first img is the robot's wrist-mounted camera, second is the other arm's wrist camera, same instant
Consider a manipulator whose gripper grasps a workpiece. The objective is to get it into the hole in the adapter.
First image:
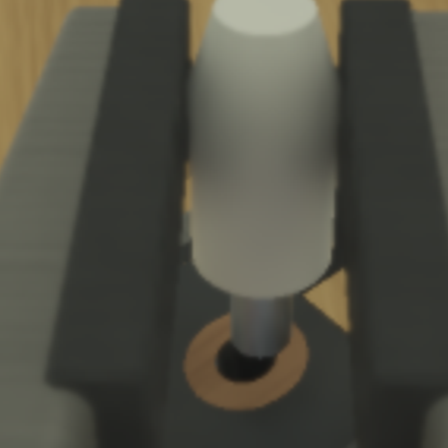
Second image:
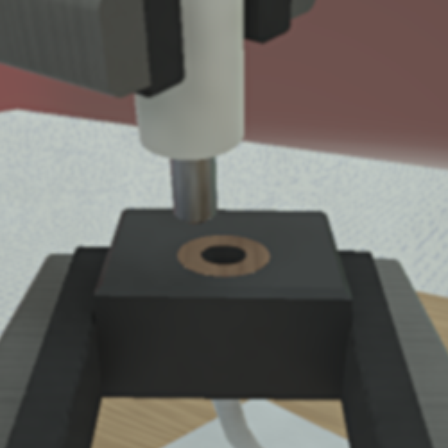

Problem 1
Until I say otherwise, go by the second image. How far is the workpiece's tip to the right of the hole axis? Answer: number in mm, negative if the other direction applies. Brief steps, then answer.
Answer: Tip at x=195, y=215, hole at x=223, y=254
Gap along the axis ≈ 5.4 mm
Pushed straight in, it lands at x=196, y=254
Its miss has a component of 27.6 px to the left
Scale that way ≈ 7.82 px/mm
Offset = 27.6 / 7.82 = 3.5 mm
Answer: -3.5

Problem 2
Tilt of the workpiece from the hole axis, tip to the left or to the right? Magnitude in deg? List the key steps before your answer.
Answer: Tip at x=195, y=215
20 mm back along its center line: x=187, y=58
If it were straight, that would be at x=195, y=49
The difference has a component of 7.0 px to the left
At about 9.19 px/mm, that's 7.0 / 9.19 = 0.8 mm
Its back end leans asin(0.8 / 20) = 2° that way, so its tip points to the right
Answer: Right, 2°

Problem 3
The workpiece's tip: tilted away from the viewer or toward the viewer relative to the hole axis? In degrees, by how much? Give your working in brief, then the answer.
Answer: If it were straight, the workpiece would be seen about 67° from end-on
It's seen about 57° from end-on
Its back end leans 67 - 57 = 10° toward the viewer, so its tip points away from the viewer
Answer: Away, 10°
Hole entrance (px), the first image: x=246, y=358
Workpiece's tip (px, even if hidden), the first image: x=260, y=341
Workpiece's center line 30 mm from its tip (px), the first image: x=264, y=63
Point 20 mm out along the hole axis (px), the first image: x=210, y=207
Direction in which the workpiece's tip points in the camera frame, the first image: [-0.01, 0.84, 0.55]
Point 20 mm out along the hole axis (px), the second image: x=226, y=98
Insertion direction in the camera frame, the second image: [-0.02, 0.87, 0.49]
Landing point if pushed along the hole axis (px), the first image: x=269, y=379
